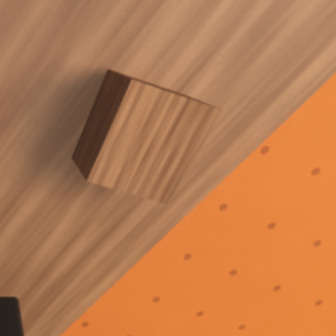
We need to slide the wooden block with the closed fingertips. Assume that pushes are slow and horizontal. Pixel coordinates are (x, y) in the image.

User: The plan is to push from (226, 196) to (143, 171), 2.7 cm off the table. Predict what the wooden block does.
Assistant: It slides, and turns clockwise by about 15° (seen from above).
